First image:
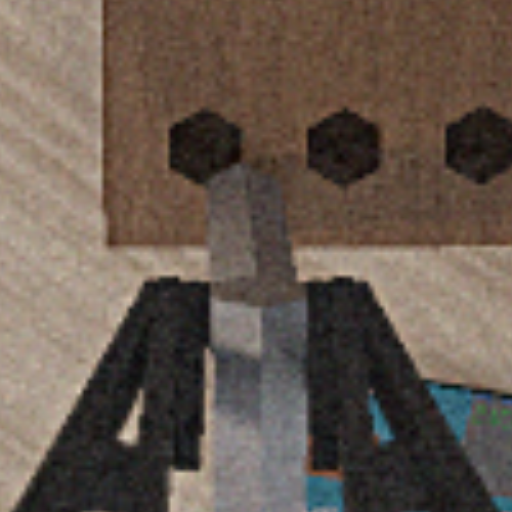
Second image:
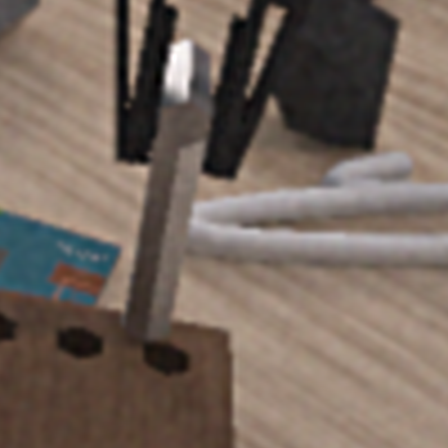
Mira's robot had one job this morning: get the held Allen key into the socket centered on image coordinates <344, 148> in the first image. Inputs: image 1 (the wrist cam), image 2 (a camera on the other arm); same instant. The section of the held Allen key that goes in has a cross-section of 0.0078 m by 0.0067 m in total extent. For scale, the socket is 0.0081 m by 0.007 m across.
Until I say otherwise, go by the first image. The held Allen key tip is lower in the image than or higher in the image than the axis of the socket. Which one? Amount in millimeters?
Lower, 5 mm

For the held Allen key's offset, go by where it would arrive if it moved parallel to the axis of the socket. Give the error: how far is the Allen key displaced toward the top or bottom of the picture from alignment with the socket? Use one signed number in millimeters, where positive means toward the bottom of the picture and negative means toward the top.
+5 mm
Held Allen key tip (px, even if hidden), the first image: (242, 199)
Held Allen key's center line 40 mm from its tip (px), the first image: (258, 344)
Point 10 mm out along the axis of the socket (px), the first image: (350, 174)
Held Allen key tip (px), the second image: (145, 328)
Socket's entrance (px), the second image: (79, 342)
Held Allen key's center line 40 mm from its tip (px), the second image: (185, 104)
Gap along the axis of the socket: 1 mm
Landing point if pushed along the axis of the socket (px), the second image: (144, 334)
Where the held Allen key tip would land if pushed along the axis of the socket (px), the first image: (242, 195)
